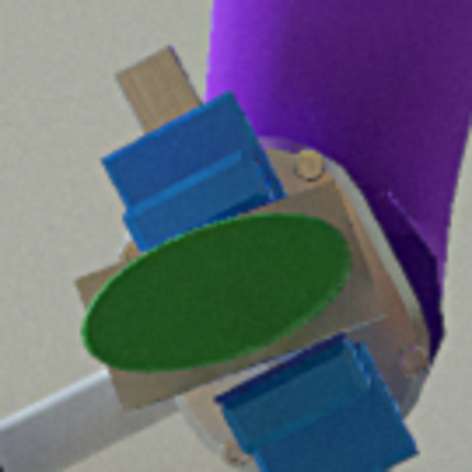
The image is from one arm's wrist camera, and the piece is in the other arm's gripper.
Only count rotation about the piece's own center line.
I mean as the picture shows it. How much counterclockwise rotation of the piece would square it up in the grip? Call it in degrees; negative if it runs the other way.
6.5
